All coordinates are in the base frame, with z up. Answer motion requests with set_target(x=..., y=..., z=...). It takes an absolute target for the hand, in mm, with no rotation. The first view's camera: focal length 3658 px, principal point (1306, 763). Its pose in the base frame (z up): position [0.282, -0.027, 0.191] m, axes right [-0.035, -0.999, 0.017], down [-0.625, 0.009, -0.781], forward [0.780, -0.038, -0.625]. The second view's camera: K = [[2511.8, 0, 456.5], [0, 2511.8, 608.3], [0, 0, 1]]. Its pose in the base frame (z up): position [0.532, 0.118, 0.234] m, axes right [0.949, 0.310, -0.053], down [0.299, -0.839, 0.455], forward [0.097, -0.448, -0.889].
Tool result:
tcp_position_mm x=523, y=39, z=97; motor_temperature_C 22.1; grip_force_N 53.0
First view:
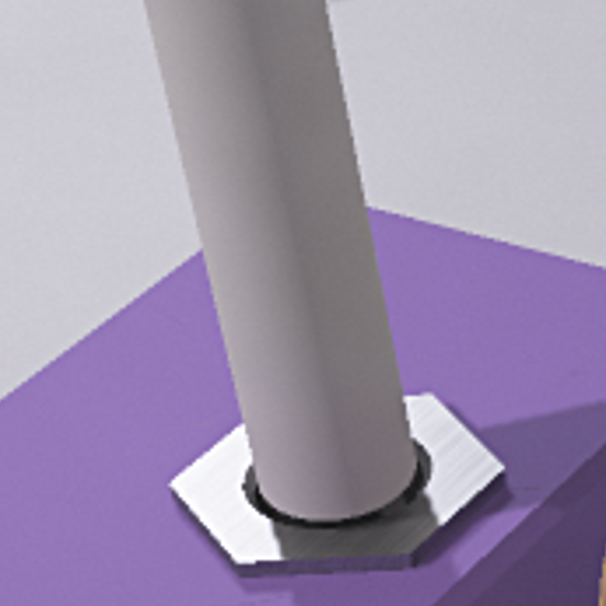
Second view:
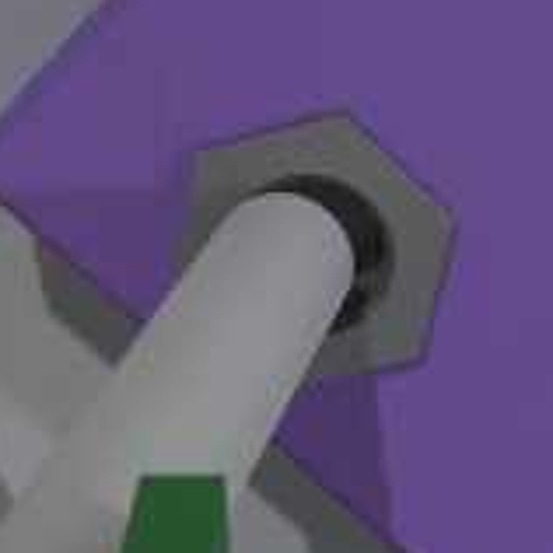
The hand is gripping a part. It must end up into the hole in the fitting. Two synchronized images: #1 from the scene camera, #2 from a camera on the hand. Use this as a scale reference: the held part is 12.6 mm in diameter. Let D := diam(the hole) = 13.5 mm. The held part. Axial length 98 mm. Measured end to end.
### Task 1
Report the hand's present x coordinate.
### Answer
523 mm
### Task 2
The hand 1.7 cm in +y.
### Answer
set_target(x=523, y=56, z=97)
